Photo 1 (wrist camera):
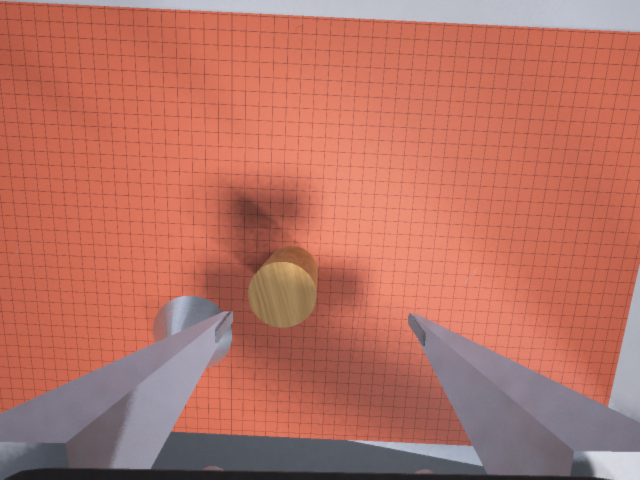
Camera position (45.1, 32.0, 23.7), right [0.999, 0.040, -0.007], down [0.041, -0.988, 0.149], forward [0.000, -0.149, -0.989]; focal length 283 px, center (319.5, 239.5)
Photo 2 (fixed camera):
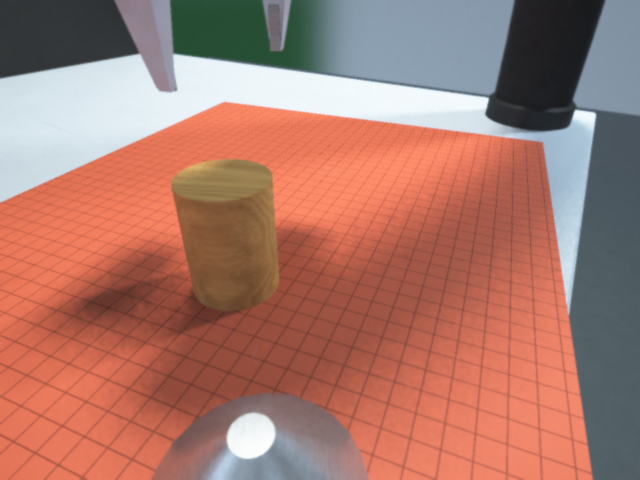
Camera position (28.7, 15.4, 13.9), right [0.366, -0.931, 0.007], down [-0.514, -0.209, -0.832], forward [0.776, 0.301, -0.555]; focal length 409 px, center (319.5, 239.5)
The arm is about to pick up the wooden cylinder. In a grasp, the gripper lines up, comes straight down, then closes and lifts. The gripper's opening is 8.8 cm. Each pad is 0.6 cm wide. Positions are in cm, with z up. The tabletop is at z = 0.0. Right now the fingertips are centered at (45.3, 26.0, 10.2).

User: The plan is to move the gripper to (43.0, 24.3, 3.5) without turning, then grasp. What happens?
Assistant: It's held firmly, and lifts cleanly.

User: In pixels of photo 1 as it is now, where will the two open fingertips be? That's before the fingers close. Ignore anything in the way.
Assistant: (230, 299) and (347, 300)

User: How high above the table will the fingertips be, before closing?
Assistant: 3.5 cm
